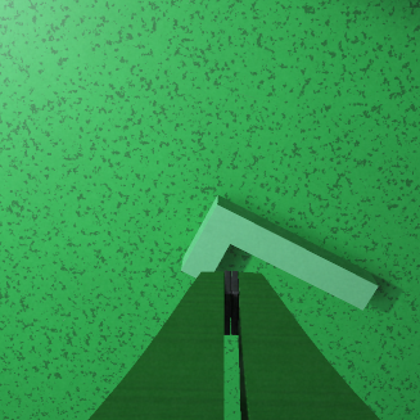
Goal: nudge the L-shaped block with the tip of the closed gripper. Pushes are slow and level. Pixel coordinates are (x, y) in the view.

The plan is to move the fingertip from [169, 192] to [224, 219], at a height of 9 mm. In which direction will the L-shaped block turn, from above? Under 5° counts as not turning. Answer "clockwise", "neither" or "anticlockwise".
neither
